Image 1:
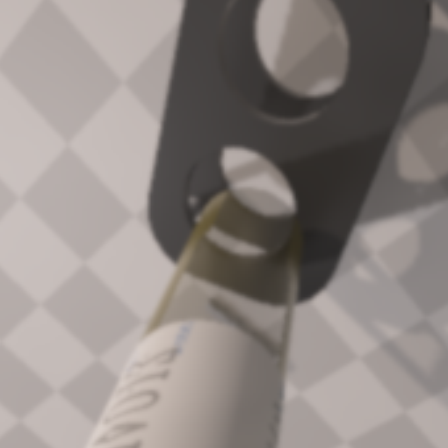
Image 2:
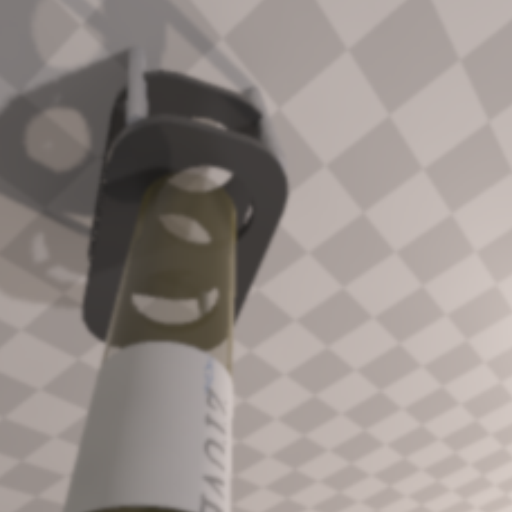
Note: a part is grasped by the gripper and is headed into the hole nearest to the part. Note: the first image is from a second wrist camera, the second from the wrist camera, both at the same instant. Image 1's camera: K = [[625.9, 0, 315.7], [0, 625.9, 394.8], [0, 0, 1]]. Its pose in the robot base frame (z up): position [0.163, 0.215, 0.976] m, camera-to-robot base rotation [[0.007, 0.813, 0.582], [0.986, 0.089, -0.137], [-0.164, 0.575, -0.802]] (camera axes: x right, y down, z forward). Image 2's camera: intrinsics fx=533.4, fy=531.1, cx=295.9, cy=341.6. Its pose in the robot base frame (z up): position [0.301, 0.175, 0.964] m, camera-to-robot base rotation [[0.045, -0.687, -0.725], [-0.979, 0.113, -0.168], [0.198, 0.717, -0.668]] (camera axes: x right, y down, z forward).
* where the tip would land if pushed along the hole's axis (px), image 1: [258, 227]
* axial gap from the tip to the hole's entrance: 7 mm
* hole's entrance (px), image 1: [238, 208]
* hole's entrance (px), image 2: [205, 212]
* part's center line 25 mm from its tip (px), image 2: [181, 270]

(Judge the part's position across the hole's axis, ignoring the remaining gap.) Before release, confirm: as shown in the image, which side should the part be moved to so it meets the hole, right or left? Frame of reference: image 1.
Left

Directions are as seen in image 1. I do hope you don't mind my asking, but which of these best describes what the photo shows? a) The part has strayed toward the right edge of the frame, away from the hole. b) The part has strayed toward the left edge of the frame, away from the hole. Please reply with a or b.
a

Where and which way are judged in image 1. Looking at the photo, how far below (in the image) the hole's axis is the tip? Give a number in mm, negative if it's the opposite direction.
5

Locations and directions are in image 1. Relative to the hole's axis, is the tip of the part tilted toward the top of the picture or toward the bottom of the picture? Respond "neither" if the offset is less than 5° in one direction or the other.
neither
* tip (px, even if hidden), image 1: [250, 238]
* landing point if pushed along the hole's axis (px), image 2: [187, 199]
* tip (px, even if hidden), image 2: [189, 213]
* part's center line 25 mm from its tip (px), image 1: [236, 285]
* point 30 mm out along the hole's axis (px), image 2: [216, 278]
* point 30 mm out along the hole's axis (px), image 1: [199, 256]

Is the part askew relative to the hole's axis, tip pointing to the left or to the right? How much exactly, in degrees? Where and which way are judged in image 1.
left, 8°

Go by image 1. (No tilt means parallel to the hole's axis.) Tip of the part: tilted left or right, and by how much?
Left by 8°
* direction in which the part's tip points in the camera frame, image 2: [-0.07, -0.71, 0.70]

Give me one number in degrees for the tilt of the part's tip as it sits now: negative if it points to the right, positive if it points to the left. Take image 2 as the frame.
-8°

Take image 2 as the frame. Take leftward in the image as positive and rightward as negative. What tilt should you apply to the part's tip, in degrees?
8°
